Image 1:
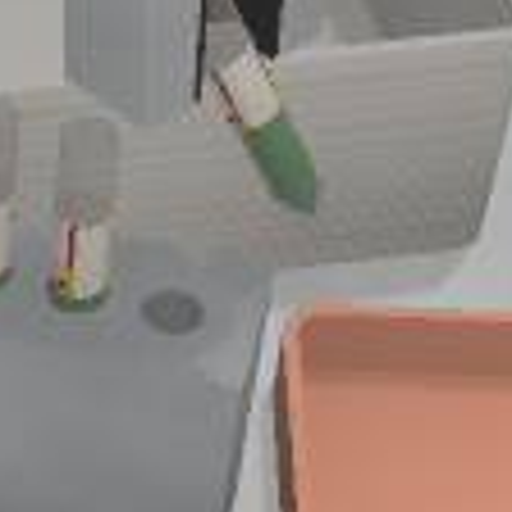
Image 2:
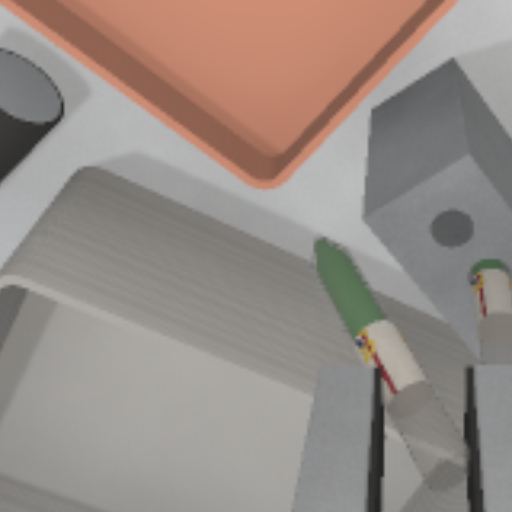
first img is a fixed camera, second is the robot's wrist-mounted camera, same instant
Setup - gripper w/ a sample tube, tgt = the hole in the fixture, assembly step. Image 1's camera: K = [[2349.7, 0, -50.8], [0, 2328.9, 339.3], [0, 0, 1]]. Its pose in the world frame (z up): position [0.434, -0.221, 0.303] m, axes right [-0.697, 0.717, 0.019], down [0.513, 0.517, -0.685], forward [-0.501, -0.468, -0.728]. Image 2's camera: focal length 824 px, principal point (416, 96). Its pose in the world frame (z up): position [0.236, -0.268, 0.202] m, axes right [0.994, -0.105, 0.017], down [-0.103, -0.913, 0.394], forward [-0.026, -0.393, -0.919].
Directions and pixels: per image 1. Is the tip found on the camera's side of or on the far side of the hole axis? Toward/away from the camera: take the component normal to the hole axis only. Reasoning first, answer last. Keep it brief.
Image 1: tip at (311, 212), hole at (173, 312)
Image 2: tip at (318, 239), hole at (452, 228)
Let g be the gap along the axis, d the offset away from image 1's camera, and s the offset to the right in image 1
s ≈ 17.9 mm
In image 1 it looks 17.5 mm out along the axis: 0.7 g + 0.71 d - 0.03 s = 17.5
In image 2 it looks -27.2 mm across the axis (right is positive): -0.84 d - 0.54 s = -27.2
Solving: g = 4.6 mm, d = 20.9 mm
So: far side
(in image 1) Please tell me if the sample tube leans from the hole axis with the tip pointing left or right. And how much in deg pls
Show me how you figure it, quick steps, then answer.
Tip at (311, 212)
30 mm back along its center line: (249, 97)
If it were straight, that would be at (339, 60)
The difference has a component of 83.2 px left
At about 7.15 px/mm, that's 83.2 / 7.15 = 11.6 mm
Its back end leans asin(11.6 / 30) = 23° that way, so its tip points right
So: right, 23°
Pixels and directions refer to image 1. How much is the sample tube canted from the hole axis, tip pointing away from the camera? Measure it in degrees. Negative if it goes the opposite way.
15
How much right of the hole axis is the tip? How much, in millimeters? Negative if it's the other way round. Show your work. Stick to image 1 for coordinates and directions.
Tip at (311, 212), hole at (173, 312)
Gap along the axis ≈ 4.6 mm
Pushed straight in, it lands at (307, 234)
Its miss has a component of 120.8 px right
Scale that way ≈ 6.74 px/mm
Offset = 120.8 / 6.74 = 17.9 mm
So: 17.9
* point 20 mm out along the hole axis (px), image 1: (185, 214)
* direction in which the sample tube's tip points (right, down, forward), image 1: [0.41, 0.50, 0.76]
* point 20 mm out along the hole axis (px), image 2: (458, 287)
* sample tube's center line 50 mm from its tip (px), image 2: (431, 436)
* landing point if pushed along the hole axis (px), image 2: (320, 226)
